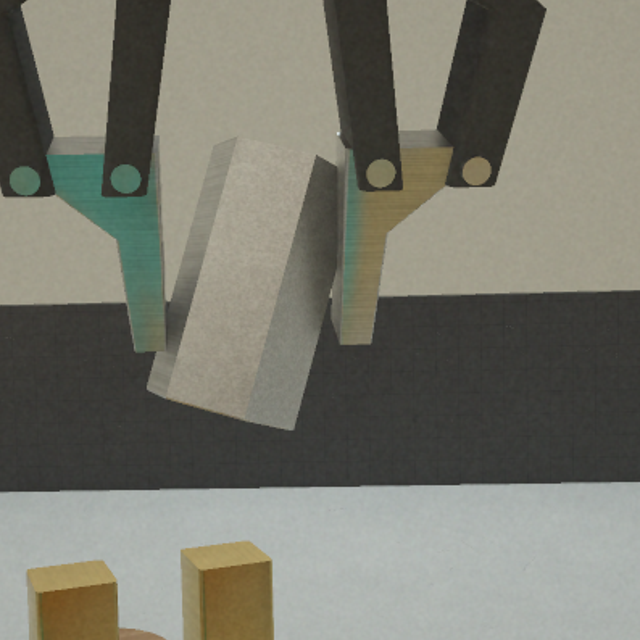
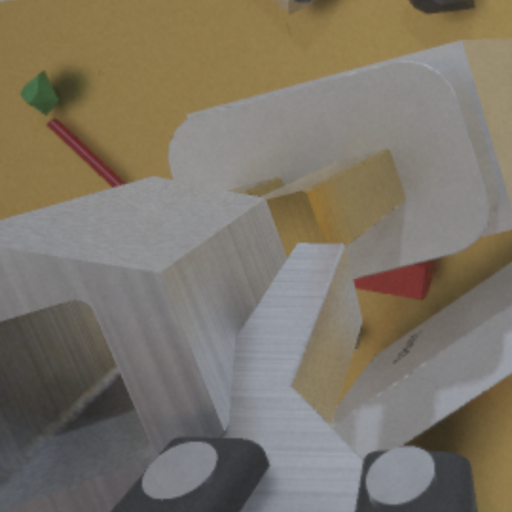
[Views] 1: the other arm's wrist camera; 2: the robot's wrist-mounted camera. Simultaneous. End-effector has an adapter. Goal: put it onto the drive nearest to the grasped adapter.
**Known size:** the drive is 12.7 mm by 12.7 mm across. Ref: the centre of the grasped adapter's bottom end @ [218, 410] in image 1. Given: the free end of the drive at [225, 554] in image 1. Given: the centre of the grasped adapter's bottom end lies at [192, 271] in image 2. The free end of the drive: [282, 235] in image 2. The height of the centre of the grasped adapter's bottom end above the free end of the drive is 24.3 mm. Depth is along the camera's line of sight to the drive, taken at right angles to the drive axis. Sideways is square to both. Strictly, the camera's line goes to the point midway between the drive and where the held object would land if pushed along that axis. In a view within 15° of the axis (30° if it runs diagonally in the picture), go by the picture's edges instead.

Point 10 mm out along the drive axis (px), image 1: [223, 496]
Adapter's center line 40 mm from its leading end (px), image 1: [280, 183]
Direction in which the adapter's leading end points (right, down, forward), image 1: [-0.26, 0.96, -0.06]
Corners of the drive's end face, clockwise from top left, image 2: [232, 208], [305, 189], [331, 261], [260, 279]
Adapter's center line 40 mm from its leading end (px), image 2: [47, 390]
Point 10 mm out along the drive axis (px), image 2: [251, 253]
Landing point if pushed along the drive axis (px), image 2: [279, 223]
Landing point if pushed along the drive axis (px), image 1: [222, 551]

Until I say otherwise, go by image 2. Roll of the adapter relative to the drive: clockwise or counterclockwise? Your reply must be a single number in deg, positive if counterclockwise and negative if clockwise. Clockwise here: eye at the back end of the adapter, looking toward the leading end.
0.0

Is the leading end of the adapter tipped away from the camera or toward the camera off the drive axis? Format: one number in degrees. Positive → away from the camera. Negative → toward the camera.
+17.8

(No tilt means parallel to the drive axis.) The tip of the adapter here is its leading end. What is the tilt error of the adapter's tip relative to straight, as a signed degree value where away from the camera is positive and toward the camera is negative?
+17.8°

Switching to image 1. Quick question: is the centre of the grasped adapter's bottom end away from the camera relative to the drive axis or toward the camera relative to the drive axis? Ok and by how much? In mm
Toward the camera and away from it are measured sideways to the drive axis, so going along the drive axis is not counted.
Away, 2.1 mm
